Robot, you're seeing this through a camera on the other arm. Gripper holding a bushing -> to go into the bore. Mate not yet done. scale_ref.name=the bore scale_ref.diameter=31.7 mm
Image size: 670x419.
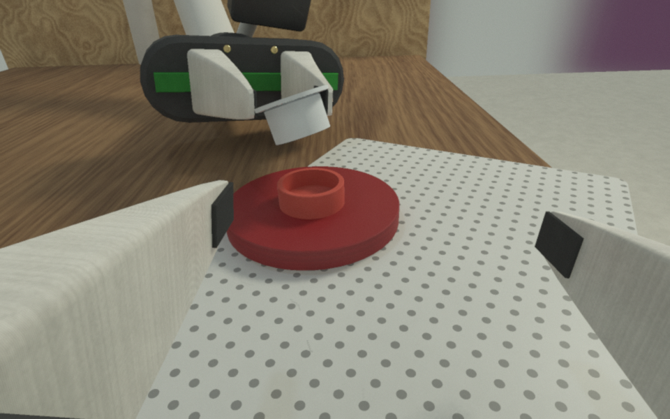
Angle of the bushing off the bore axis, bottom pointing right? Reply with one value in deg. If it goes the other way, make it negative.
15
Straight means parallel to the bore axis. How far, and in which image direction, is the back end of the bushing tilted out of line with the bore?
15° to the left
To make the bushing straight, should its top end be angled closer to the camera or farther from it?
It should be angled closer to the camera.
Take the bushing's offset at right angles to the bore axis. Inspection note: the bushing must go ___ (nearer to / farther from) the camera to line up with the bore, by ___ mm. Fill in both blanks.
Nearer to, 10.6 mm
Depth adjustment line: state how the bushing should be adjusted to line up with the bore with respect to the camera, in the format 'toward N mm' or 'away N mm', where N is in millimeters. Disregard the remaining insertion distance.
toward 10.6 mm
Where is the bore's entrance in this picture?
(310, 181)
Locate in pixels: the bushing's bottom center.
(303, 135)
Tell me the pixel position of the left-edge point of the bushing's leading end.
(276, 144)
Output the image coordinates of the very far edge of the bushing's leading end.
(304, 132)
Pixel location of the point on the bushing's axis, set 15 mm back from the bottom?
(293, 108)
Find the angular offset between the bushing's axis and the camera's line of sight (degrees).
86 degrees
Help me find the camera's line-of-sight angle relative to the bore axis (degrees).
64 degrees
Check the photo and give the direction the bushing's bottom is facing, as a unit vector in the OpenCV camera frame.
[0.31, 0.91, 0.27]
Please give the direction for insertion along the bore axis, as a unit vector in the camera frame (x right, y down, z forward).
[0.03, 0.87, 0.50]
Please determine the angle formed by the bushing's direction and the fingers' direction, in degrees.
76 degrees
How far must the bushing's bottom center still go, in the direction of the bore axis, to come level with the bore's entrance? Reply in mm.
23.2 mm
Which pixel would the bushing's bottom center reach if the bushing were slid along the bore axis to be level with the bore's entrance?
(305, 173)
